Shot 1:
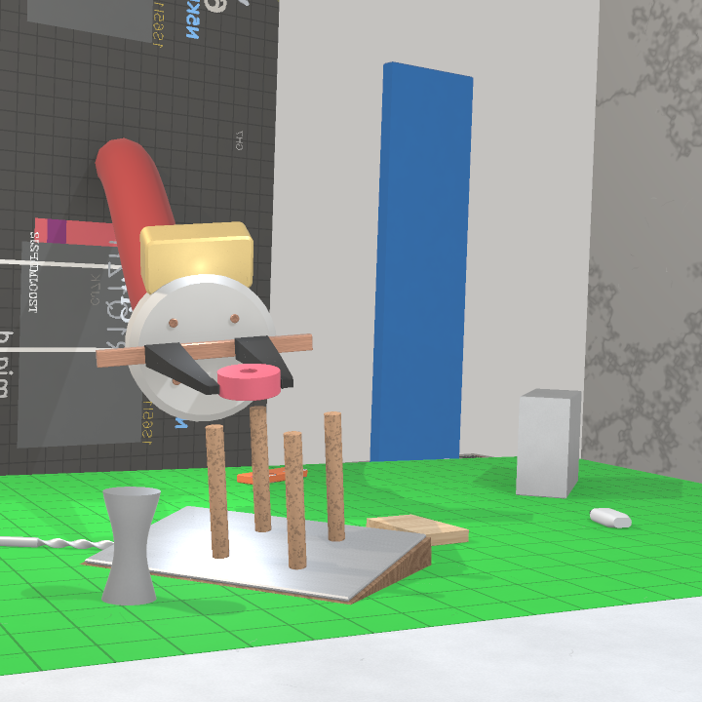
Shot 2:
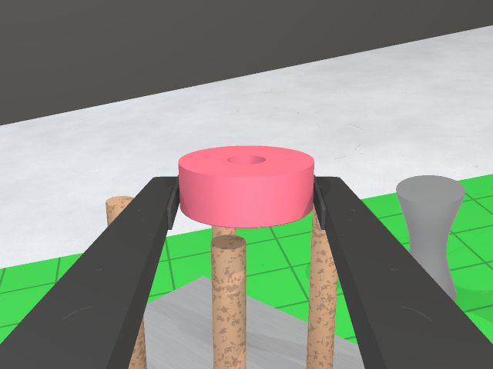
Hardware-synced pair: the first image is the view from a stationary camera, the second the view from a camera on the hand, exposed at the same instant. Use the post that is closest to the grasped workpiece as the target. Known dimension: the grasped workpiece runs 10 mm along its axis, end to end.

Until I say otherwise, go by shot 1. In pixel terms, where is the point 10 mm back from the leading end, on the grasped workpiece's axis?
(248,371)
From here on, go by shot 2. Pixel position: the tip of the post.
(228,241)
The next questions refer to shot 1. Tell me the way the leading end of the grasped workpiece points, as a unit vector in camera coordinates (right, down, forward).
[0.01, 0.97, 0.22]
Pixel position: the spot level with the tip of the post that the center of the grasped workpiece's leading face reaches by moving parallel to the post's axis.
(250,409)
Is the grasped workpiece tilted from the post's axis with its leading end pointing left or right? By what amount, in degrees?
1 degree left
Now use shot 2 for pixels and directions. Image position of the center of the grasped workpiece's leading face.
(246,206)
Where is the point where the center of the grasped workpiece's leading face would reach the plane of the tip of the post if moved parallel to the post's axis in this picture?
(246,238)
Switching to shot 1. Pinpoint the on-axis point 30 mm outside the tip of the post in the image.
(254,344)
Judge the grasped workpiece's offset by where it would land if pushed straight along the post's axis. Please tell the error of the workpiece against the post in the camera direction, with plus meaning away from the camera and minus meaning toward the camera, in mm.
-2 mm
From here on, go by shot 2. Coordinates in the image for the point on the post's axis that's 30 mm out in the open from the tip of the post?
(226,106)
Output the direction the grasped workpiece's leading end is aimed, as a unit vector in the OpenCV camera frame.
[0.01, 0.96, 0.27]
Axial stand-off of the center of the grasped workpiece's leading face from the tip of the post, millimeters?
8 mm
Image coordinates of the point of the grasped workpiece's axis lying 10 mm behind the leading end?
(246,161)
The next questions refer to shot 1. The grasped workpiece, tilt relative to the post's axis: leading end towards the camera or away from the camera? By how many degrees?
3 degrees away
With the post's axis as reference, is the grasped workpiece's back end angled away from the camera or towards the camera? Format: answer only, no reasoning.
Towards
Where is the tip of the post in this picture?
(257,407)
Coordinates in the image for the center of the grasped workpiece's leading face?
(249,392)
